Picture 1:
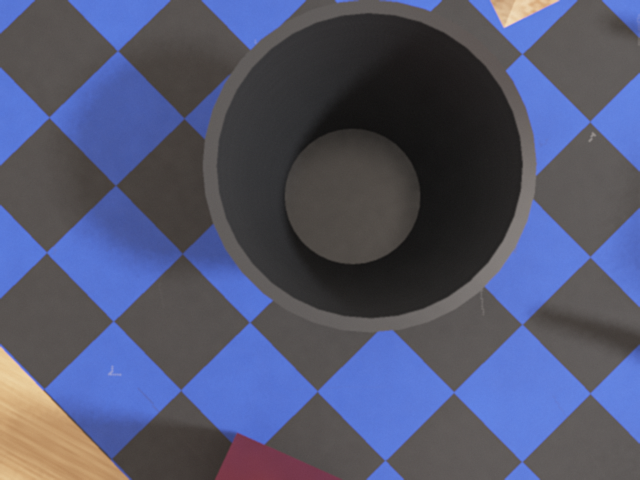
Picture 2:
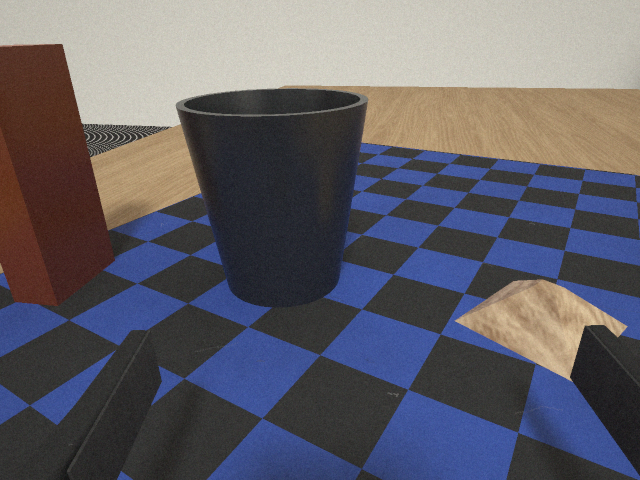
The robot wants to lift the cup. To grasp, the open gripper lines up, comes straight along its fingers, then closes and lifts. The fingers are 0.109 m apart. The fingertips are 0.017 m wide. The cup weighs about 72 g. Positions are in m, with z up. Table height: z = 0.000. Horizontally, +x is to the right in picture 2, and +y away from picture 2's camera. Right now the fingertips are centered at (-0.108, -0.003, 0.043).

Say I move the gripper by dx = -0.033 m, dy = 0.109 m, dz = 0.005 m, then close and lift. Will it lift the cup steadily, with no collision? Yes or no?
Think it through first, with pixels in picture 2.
Open fingertips: (161, 197) and (389, 194)
Their height above the table: 0.048 m
Way in: clear.
The fingers overlap it by 0.031 m from their tips.
Width at the pads: 0.072 m
Once gripped, the pads press on it about 10° from head-on.
Weight: about 72 g
Center of mass: (279, 201)
The pads can hold that.
Answer: Yes
